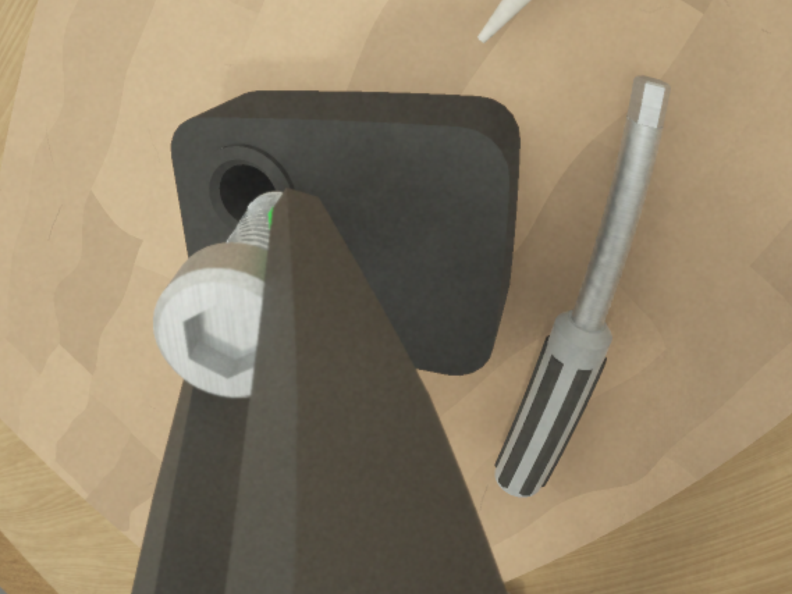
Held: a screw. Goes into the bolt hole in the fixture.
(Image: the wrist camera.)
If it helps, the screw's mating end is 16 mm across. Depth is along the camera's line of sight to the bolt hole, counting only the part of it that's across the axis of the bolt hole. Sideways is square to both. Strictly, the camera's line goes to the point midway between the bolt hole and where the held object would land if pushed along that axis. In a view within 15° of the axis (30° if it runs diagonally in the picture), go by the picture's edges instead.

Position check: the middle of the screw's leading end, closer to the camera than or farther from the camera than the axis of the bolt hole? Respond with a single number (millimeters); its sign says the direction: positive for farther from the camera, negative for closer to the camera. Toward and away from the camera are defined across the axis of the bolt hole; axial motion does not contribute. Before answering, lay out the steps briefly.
Tip at (278, 221), bolt hole at (244, 198)
Gap along the axis ≈ 9.5 mm
Pushed straight in, it lands at (295, 206)
Its miss has a component of 34.9 px closer to the camera
Scale that way ≈ 3.21 px/mm
Offset = 34.9 / 3.21 = 10.9 mm
Final answer: -10.9

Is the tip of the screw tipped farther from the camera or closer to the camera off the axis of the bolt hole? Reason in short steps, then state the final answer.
Tip at (278, 221)
50 mm back along its center line: (225, 337)
If it were straight, that would be at (148, 336)
The difference has a component of 48.5 px closer to the camera
At about 3.85 px/mm, that's 48.5 / 3.85 = 12.6 mm
Its back end leans asin(12.6 / 50) = 15° that way, so its tip points farther from the camera
Final answer: Farther
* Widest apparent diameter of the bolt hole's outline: 67 px
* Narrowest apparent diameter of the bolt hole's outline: 53 px
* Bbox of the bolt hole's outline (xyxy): [215, 167, 274, 229]
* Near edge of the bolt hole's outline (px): (265, 180)
